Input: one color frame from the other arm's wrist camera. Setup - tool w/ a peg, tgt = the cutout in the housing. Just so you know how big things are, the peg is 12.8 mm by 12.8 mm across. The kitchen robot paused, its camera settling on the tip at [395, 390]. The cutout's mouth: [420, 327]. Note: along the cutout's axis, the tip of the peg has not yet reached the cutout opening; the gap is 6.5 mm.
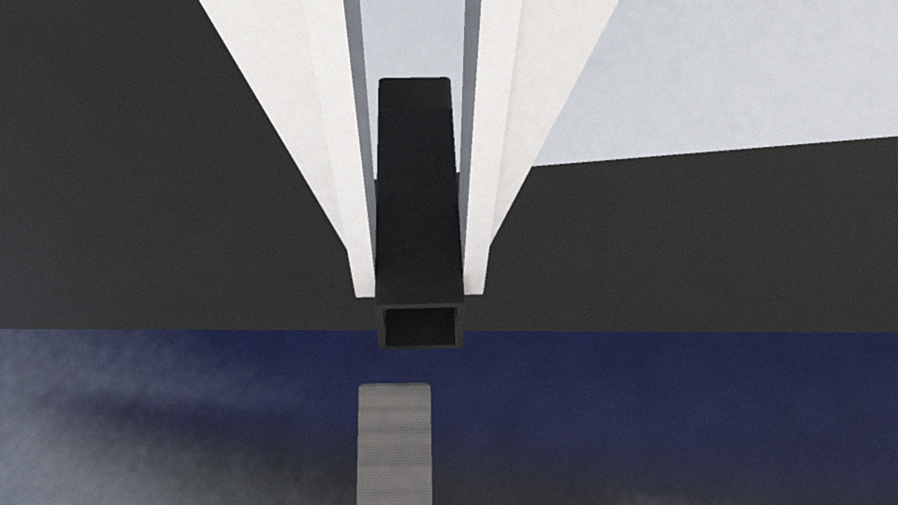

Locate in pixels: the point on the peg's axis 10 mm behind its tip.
[395, 444]
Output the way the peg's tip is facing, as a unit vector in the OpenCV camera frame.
[-0.02, -0.93, 0.37]
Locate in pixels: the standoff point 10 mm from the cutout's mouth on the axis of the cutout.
[421, 377]
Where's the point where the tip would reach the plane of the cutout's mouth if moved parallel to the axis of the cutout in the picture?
[395, 359]
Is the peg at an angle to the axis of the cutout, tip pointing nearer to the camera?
yes
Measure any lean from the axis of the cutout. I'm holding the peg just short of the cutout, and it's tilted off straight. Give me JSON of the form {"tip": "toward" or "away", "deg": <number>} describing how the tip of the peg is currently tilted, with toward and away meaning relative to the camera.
{"tip": "toward", "deg": 15}
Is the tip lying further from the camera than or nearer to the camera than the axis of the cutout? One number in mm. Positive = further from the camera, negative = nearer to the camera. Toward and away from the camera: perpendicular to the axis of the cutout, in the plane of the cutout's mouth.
+11.6
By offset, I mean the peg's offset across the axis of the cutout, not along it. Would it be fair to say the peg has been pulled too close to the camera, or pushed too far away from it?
pushed
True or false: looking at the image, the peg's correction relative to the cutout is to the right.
True
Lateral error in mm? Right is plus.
-4.7 mm
